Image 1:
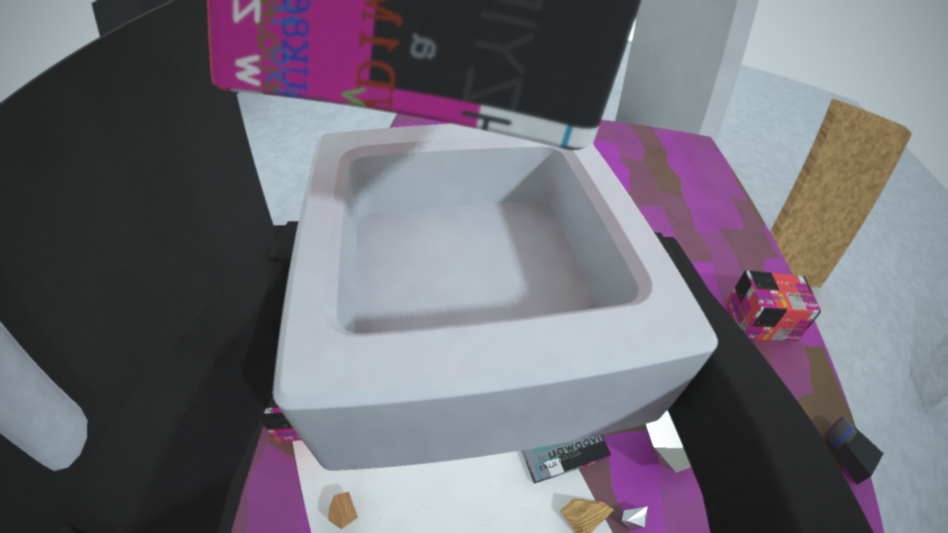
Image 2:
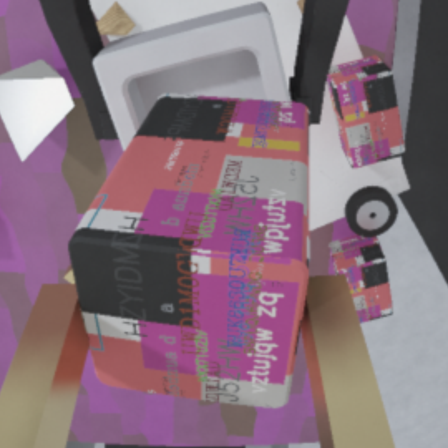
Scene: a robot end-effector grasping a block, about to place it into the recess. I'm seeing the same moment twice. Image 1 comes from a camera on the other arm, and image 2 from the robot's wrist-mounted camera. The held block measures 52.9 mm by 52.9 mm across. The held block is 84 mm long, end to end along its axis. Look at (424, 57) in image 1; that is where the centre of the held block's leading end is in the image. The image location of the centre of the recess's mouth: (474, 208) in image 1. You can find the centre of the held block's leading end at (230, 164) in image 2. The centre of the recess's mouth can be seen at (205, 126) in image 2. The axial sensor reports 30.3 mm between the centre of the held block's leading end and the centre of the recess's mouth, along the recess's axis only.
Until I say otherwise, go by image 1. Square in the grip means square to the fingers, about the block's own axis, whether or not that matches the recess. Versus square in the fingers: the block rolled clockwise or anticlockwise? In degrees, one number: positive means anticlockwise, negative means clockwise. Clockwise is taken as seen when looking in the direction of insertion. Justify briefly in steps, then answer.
Across its tip, its midline runs from (290, 40) to (569, 88)
Square in the fingers, that would run from (286, 42) to (568, 85)
So it's rolled about 4° clockwise
=> -4
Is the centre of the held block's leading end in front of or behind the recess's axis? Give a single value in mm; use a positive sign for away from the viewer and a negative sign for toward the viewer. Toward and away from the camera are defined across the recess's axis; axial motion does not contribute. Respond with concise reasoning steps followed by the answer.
Image 1: tip at (424, 57), recess at (474, 208)
Image 2: tip at (230, 164), recess at (205, 126)
Let g be the gap along the axis, d the offset away from image 1's camera, and s the offset to the right in image 1
s ≈ -9.7 mm
In image 1 it looks 25.9 mm out along the axis: 0.79 g + 0.61 d + 0.04 s = 25.9
In image 2 it looks 13.0 mm out along the axis: 0.38 g + 0.9 d + 0.2 s = 13.0
Solving: g = 30.4 mm, d = 3.8 mm
=> 3.8
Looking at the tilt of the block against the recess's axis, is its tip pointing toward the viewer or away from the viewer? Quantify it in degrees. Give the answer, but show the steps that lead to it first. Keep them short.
Tip at (424, 57)
10 mm back along its center line: (433, 2)
If it were straight, that would be at (424, 2)
The difference has a component of 0.4 px away from the viewer
At about 1.19 px/mm, that's 0.4 / 1.19 = 0.3 mm
Its back end leans asin(0.3 / 10) = 2° that way, so its tip points toward the viewer
=> Toward, 2°
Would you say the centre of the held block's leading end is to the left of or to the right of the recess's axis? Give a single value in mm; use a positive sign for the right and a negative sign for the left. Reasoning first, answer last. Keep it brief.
Tip at (424, 57), recess at (474, 208)
Gap along the axis ≈ 30.3 mm
Pushed straight in, it lands at (427, 197)
Its miss has a component of 47.3 px to the left
Scale that way ≈ 4.88 px/mm
Offset = 47.3 / 4.88 = 9.7 mm
=> -9.7
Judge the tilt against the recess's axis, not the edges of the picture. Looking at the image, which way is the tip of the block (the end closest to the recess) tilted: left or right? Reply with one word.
left
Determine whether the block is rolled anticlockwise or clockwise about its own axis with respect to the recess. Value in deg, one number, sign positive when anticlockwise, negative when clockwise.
-16
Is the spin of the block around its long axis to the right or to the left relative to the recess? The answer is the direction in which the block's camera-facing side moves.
Left
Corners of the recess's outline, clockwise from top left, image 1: (348, 151), (559, 139), (650, 294), (332, 328)
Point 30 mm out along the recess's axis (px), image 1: (482, 66)
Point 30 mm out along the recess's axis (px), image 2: (203, 157)
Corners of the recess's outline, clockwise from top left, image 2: (123, 82), (254, 48), (283, 168), (163, 195)
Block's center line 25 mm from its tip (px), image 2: (221, 201)
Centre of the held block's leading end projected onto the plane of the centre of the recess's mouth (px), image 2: (230, 131)
